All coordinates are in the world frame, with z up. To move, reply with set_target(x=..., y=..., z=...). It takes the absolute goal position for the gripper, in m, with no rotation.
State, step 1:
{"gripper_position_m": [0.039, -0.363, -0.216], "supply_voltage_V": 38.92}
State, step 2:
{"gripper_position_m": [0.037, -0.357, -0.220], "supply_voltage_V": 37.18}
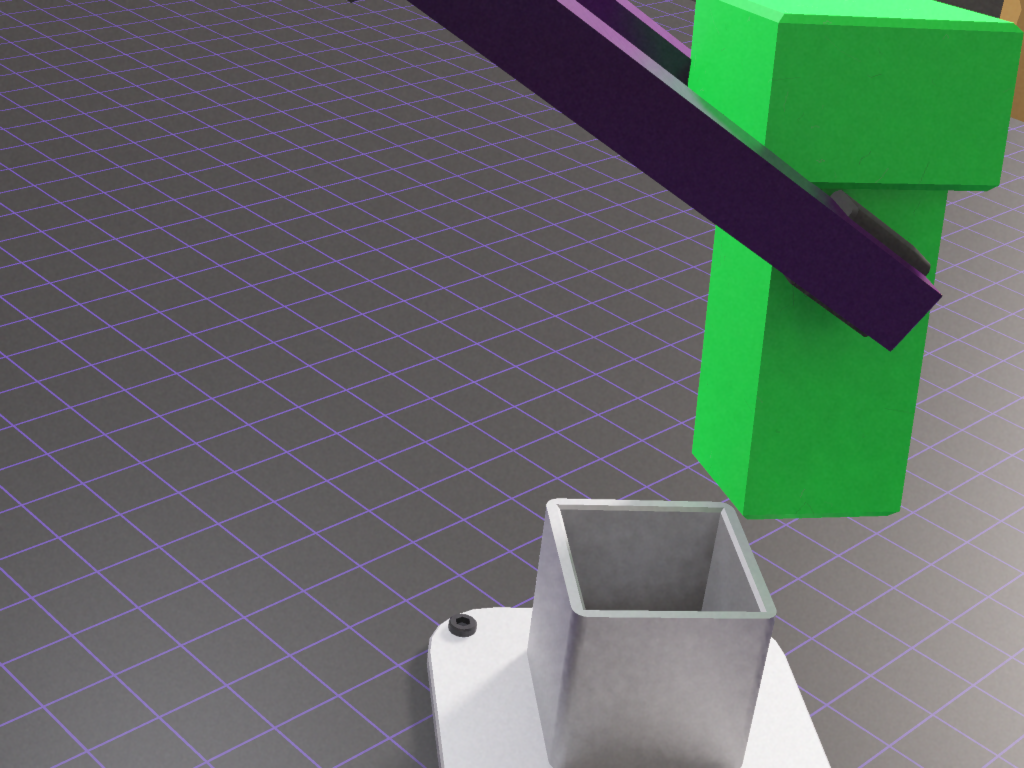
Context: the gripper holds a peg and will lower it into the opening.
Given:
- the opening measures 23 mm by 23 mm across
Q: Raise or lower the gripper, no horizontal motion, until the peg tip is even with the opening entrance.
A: set_target(x=0.037, y=-0.357, z=-0.222)

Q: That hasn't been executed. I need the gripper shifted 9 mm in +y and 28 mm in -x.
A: set_target(x=0.009, y=-0.348, z=-0.220)
